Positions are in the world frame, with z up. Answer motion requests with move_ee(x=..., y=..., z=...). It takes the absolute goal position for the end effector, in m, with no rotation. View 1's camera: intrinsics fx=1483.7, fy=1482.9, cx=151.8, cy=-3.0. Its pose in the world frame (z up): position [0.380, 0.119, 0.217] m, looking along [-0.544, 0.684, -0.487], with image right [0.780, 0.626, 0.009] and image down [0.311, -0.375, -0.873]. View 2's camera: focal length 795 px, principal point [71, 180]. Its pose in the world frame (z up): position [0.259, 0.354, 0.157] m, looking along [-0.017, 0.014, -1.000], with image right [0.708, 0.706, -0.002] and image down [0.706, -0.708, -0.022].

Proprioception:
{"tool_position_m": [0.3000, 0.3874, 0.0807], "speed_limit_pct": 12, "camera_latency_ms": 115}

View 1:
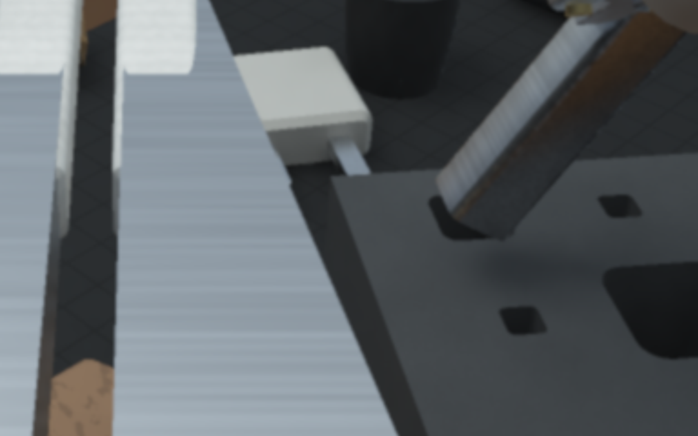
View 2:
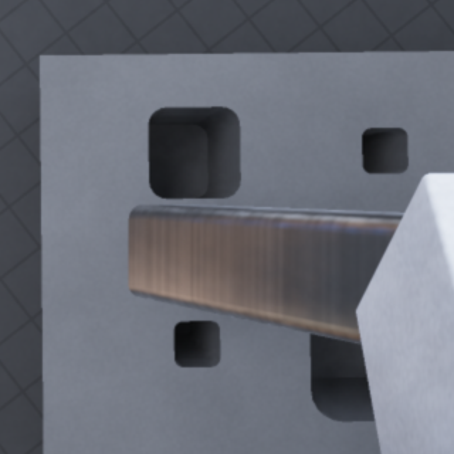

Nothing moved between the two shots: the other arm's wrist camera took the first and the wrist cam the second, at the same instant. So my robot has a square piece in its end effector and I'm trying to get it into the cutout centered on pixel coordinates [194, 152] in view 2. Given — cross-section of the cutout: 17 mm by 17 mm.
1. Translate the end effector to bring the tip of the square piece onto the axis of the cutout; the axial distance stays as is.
move_ee(x=0.2932, y=0.4044, z=0.0807)
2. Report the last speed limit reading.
12%
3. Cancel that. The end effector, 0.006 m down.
move_ee(x=0.3000, y=0.3874, z=0.0747)
